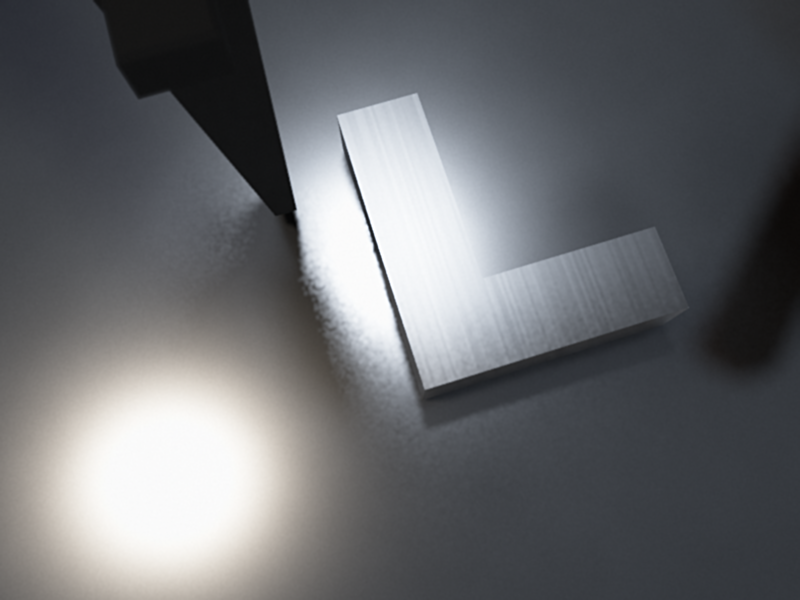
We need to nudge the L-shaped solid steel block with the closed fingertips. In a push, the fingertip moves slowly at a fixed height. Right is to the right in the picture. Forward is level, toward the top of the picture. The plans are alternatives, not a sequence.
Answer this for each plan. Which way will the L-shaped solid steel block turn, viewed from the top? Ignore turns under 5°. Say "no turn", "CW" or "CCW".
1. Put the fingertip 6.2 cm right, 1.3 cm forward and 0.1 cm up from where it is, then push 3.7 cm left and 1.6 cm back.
CCW
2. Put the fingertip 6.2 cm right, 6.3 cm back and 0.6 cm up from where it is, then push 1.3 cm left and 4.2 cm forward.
no turn
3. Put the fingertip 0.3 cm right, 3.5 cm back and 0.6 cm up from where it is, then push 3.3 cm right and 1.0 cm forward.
no turn
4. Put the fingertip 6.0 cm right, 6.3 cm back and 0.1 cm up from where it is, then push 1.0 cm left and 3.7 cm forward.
no turn
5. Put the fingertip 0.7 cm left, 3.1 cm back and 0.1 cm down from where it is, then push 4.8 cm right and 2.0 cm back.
CCW
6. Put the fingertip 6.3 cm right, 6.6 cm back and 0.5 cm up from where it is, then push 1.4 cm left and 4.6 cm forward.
no turn
